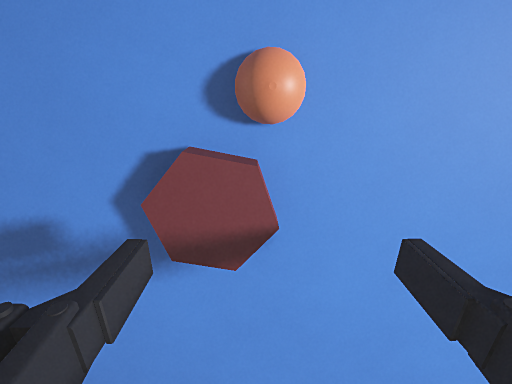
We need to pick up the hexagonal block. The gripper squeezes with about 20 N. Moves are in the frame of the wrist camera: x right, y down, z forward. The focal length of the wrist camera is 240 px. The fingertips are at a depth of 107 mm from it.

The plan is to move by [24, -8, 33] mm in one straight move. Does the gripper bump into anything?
Yes.

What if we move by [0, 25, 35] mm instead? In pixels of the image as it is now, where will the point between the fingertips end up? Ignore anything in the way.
[270, 282]

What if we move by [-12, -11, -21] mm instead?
[246, 241]

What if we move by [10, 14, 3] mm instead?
[296, 284]

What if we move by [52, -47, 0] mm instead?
[391, 150]
